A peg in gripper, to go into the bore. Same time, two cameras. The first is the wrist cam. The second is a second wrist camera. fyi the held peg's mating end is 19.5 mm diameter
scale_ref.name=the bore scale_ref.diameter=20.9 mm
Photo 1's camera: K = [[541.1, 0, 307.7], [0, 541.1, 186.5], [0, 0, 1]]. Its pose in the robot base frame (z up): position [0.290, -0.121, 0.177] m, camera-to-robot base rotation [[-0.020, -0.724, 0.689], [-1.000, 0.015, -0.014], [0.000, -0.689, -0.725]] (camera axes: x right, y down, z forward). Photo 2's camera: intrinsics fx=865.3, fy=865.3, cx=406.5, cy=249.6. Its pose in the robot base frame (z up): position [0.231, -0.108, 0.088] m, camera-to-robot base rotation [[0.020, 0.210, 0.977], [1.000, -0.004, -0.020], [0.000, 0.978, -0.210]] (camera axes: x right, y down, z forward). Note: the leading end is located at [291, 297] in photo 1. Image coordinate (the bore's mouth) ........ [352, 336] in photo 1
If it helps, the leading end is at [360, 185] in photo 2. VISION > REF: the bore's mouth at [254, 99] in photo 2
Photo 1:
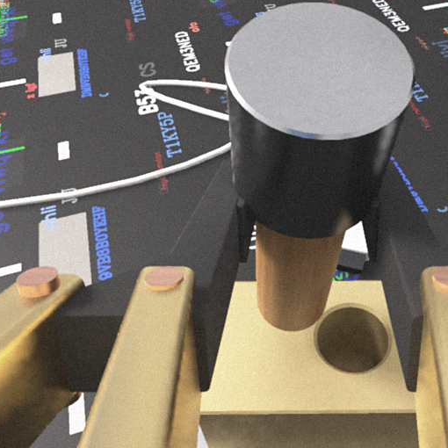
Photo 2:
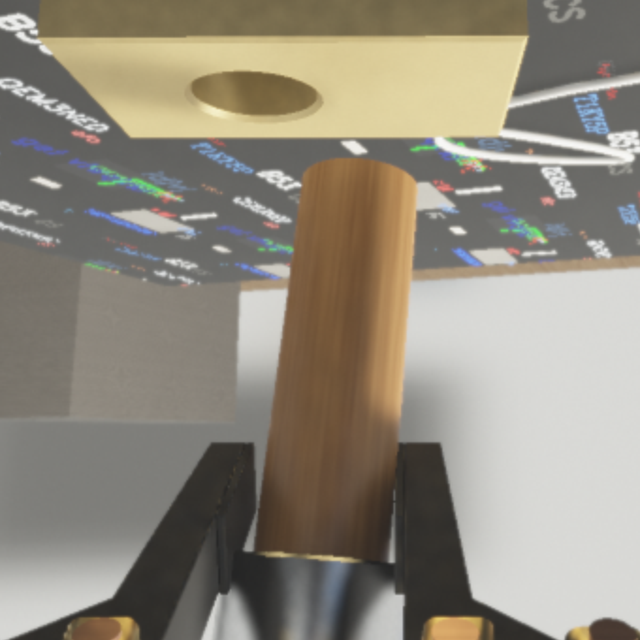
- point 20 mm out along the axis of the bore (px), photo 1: [357, 299]
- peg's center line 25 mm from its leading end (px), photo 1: [296, 257]
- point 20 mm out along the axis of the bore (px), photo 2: [250, 215]
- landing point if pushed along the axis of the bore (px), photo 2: [361, 109]
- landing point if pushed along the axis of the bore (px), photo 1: [292, 322]
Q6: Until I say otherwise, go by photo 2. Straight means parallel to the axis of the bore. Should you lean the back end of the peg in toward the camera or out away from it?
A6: away
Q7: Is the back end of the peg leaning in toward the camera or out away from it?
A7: toward
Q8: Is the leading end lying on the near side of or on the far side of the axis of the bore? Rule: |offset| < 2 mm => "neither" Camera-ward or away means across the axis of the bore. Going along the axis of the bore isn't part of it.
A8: far side
